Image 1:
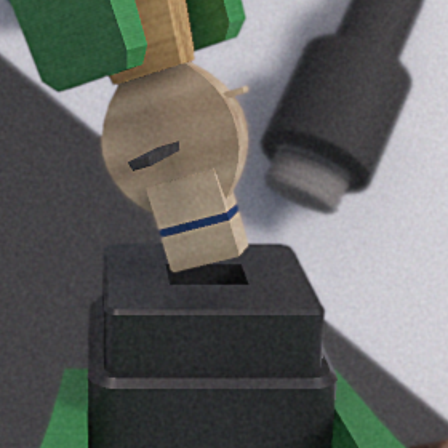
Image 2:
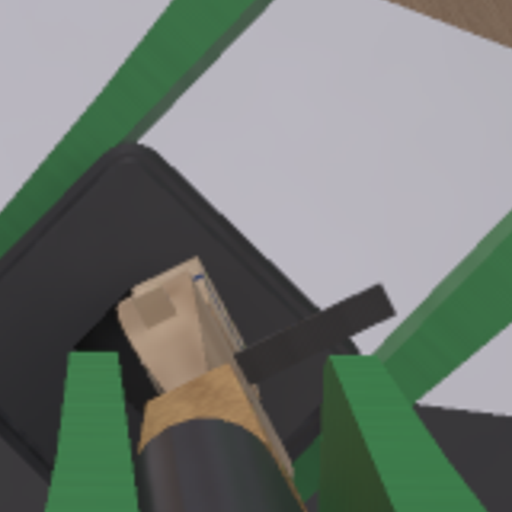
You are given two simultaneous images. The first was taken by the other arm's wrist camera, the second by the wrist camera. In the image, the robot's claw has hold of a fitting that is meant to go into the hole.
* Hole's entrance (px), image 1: (206, 273)
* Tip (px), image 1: (211, 259)
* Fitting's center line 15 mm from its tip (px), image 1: (164, 104)
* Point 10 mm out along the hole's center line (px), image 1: (209, 175)
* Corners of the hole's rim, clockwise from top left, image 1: (165, 263), (241, 263), (248, 284), (169, 284)
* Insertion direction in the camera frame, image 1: [0.00, 0.95, 0.31]
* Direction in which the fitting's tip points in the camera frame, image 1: [0.30, 0.95, 0.09]
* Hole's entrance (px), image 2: (145, 359)
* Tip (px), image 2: (189, 315)
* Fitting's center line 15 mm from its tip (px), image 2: (210, 413)
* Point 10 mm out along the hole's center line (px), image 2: (143, 361)
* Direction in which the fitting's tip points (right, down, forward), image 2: [0.01, -0.21, 0.98]
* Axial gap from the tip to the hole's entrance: 3.0 mm
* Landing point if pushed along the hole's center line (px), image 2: (188, 316)
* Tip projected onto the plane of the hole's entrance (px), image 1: (209, 289)

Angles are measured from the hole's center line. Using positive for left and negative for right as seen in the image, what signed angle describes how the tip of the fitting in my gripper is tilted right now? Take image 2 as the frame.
3°

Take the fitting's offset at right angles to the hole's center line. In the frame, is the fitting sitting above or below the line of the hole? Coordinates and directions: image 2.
Above

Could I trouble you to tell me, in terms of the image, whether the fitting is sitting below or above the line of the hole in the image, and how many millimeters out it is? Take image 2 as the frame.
Above, 2.7 mm

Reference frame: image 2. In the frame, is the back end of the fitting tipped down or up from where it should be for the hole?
down

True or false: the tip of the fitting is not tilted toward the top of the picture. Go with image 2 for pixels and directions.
False

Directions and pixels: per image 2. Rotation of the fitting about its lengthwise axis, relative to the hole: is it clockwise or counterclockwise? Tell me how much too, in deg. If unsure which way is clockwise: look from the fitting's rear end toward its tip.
18 degrees clockwise

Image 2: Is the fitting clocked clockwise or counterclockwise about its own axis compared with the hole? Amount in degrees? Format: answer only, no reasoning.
18 degrees clockwise

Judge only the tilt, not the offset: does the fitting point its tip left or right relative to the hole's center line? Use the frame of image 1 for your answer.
Right

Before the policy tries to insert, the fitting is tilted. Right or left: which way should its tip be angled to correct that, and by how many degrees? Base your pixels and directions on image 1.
Left, 19 degrees
